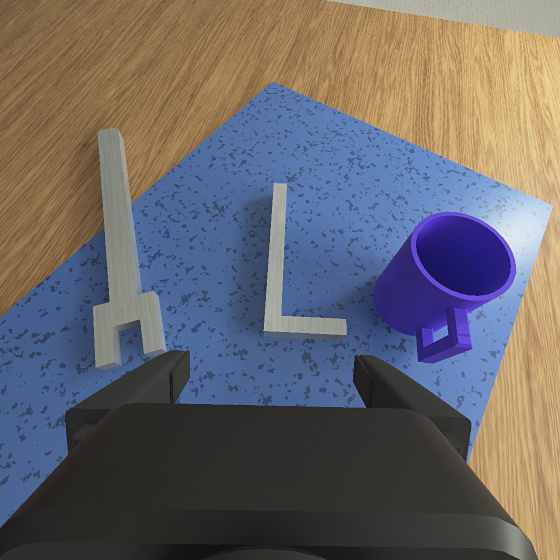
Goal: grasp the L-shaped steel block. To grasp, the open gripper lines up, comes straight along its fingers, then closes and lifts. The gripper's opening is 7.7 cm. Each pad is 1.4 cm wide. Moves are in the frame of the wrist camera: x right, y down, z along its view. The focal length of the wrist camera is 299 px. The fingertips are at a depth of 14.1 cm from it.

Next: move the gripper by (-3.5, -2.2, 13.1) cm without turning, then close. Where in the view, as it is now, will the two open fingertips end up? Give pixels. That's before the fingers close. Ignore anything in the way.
(194, 299) and (279, 301)

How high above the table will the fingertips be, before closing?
0.8 cm

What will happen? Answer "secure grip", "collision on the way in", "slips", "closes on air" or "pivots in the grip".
collision on the way in
